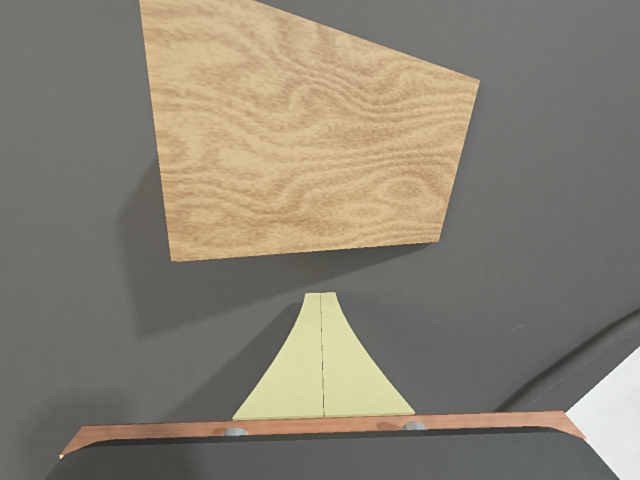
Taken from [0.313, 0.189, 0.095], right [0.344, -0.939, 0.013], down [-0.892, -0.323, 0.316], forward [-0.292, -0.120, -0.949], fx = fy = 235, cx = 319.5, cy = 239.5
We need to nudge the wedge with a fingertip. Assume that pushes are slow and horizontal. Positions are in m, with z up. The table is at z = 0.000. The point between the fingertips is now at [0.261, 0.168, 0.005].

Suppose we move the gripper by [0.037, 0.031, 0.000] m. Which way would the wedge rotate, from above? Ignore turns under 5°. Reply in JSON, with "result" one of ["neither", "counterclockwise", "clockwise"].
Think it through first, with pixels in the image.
The push goes from [320, 297] to [275, 191].
In the image, it goes mostly up.
The center of mass is at [306, 154].
The push's line passes left of the center of mass.
Pushing up, left of the center of mass, turns it clockwise.
Answer: {"result": "clockwise"}
